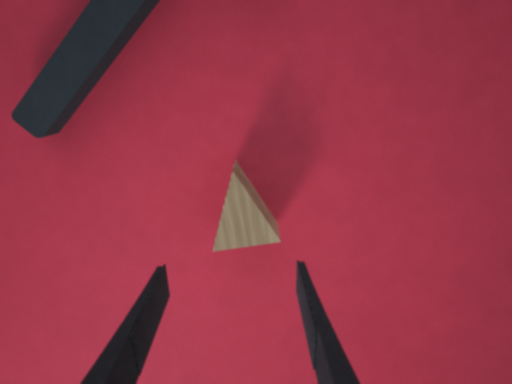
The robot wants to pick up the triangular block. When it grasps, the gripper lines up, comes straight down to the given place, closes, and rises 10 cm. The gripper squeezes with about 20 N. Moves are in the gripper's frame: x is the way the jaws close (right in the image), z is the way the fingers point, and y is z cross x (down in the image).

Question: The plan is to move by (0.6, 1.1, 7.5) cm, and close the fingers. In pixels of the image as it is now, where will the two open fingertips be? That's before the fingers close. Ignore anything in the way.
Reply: (206, 225) and (288, 223)

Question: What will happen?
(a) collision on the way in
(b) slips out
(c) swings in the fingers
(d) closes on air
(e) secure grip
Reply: e

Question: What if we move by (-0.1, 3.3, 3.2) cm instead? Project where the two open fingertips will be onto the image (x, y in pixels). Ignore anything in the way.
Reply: (188, 296) and (286, 292)

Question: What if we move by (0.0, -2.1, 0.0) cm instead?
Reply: (161, 235) and (297, 231)

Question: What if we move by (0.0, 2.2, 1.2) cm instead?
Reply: (179, 304) and (291, 300)

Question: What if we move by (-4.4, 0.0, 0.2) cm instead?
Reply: (68, 279) and (195, 275)

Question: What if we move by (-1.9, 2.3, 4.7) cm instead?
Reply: (160, 265) and (252, 262)

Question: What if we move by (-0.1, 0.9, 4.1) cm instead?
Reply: (185, 249) and (283, 246)
